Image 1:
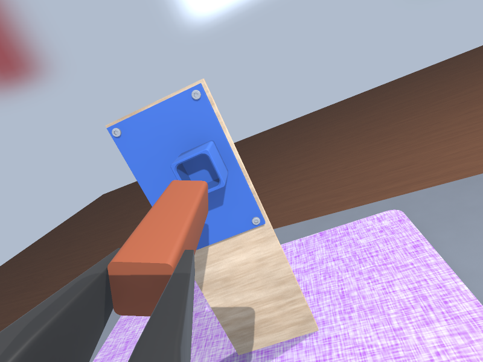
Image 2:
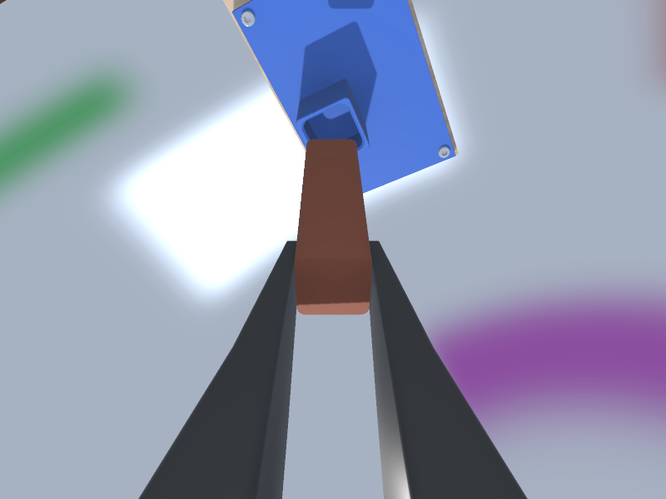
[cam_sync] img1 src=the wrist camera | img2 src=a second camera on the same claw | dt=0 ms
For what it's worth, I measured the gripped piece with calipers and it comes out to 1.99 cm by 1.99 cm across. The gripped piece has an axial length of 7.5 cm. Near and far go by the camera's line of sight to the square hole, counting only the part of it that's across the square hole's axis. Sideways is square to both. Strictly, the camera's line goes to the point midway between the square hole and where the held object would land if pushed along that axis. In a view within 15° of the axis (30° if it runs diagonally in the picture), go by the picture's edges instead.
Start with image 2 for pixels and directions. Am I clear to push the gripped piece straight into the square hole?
Not yet. Roll the gripped piece 25.0 degrees counterclockwise, as seen from its back end. Move the gripped piece 1 mm right and 2 mm farther from the camera. Then push it straight in.
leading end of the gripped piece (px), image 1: [189, 197]
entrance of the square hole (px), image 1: [197, 175]
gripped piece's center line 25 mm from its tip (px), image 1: [179, 218]
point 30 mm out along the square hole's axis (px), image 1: [188, 192]
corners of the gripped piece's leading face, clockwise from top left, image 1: [170, 180], [207, 180], [208, 215], [172, 214]
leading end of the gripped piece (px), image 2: [331, 162]
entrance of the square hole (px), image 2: [333, 134]
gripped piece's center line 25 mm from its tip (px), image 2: [331, 193]
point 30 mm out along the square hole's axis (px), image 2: [334, 163]
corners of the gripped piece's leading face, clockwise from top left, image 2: [306, 139], [356, 139], [355, 184], [307, 184]
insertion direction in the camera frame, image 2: [-0.01, -0.61, 0.80]
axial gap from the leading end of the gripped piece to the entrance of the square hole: 33 mm
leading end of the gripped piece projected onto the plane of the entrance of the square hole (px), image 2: [331, 131]
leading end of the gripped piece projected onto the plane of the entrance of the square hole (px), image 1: [199, 178]
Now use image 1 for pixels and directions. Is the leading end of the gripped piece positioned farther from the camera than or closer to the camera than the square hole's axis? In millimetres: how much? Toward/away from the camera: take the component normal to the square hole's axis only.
1 mm farther
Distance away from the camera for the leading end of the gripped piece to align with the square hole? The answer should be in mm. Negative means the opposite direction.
-1
